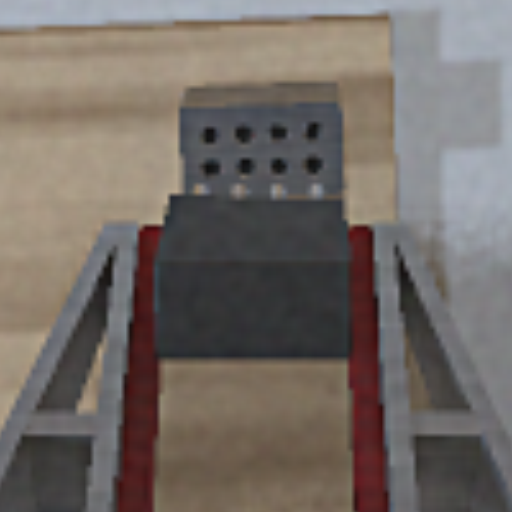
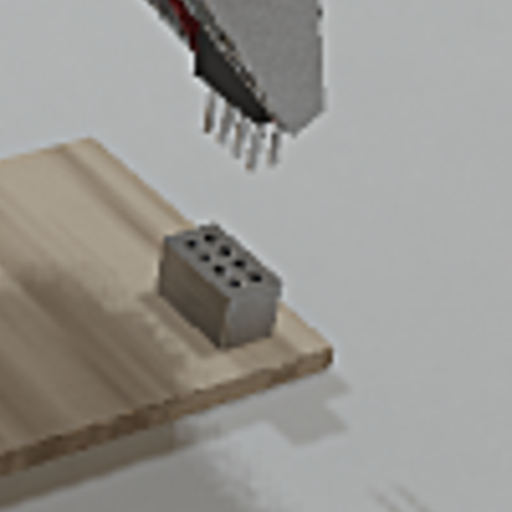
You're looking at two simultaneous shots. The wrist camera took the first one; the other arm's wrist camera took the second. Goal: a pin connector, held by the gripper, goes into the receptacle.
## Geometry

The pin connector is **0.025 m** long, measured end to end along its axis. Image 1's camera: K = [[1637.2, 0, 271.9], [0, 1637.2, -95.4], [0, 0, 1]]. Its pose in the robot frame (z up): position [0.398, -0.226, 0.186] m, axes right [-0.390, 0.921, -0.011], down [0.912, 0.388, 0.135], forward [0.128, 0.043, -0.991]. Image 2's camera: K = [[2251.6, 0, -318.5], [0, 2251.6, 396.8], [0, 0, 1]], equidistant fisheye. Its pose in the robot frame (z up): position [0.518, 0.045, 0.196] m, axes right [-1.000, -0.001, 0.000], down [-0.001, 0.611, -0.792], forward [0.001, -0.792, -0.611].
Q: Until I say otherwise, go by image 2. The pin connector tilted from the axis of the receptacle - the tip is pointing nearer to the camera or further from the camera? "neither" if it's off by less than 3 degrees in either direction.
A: neither
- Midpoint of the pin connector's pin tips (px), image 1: (258, 210)
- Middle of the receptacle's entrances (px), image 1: (261, 150)
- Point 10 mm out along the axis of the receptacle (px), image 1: (259, 180)
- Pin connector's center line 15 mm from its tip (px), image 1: (255, 268)
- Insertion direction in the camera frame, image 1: [0.01, -0.13, 0.99]
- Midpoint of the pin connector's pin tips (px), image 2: (240, 146)
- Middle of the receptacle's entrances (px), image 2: (222, 260)
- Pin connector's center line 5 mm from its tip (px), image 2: (245, 114)
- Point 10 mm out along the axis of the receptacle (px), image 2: (232, 199)
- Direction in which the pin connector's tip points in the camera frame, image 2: [0.00, 0.79, 0.61]
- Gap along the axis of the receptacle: 18.6 mm
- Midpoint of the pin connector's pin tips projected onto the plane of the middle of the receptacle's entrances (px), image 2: (222, 260)
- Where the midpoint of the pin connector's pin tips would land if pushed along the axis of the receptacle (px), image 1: (262, 152)
